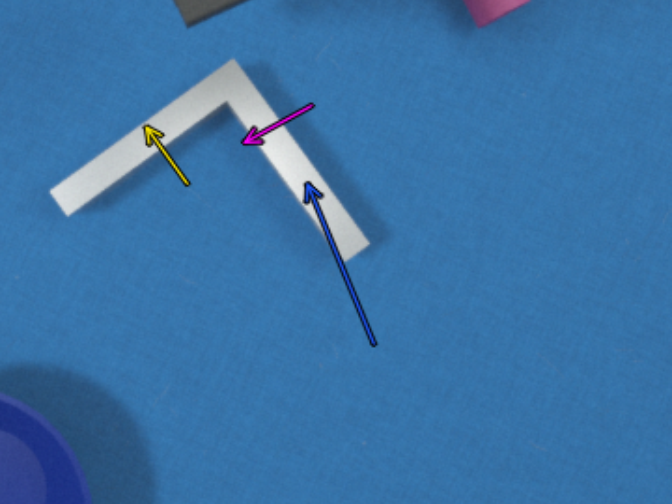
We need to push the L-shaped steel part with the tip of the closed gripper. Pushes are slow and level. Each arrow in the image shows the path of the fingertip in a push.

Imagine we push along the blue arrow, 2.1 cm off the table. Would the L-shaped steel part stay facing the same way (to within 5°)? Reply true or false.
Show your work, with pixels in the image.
The push goes from (374, 344) to (307, 184).
In the image, it goes mostly up.
The center of mass is at (220, 154).
The push's line passes right of the center of mass.
Pushing up, right of the center of mass, turns it counterclockwise.
Answer: false
